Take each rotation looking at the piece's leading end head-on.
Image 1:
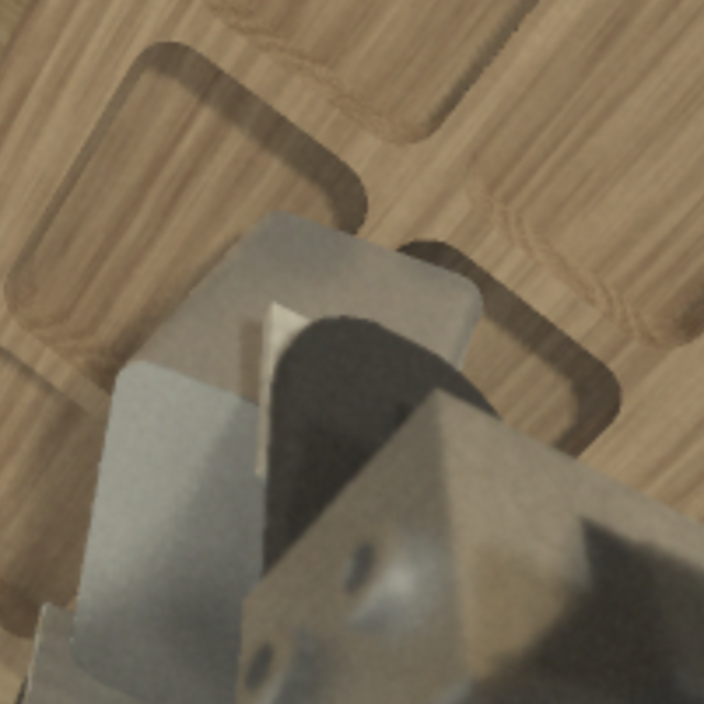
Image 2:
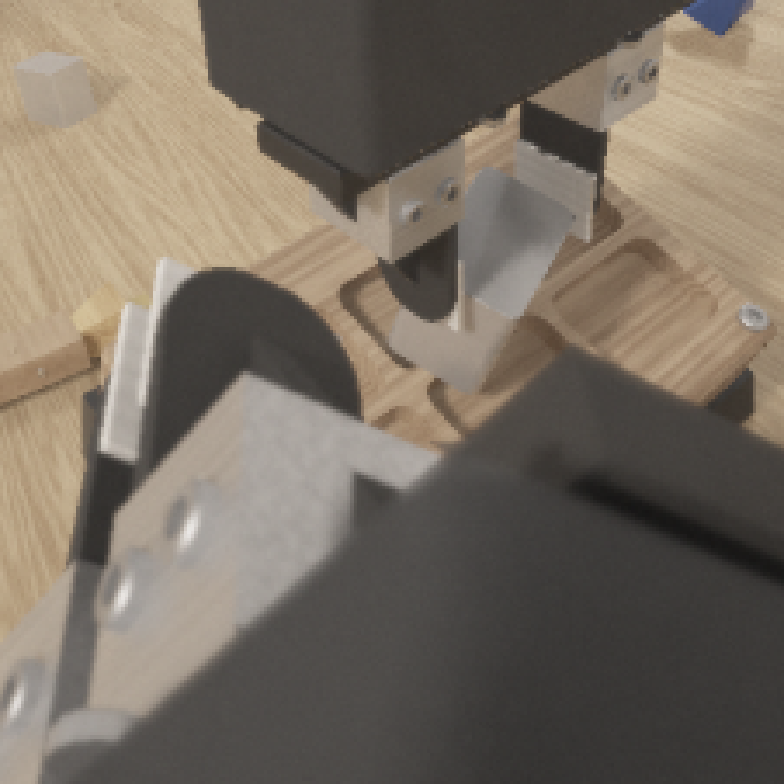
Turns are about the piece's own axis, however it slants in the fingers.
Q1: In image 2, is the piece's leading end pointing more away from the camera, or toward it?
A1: Away

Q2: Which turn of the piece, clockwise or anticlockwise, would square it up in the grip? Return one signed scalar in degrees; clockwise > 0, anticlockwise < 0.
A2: -20
